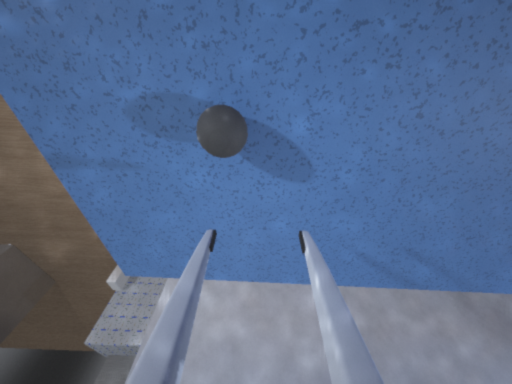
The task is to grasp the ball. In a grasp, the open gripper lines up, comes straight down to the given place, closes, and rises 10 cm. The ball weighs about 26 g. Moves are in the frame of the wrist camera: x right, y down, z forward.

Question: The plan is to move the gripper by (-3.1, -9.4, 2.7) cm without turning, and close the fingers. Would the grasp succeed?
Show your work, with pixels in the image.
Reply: Open fingertips: (189, 126) and (259, 127)
Their height above the table: 0.4 cm
Way in: clear.
The fingers overlap it by 4.0 cm from their tips.
Width at the pads: 4.2 cm
Once gripped, the pads press on it about 5° from head-on.
Weight: about 26 g
Center of mass: (222, 132), 0.2 cm horizontally from the middle of where it's gripped
The pads can hold that.
Answer: Yes
